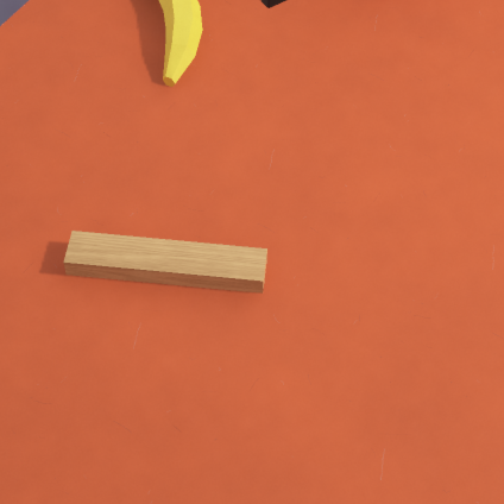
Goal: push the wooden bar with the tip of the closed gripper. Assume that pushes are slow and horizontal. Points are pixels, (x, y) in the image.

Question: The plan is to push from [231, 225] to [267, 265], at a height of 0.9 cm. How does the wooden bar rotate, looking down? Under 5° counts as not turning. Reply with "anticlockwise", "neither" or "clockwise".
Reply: clockwise
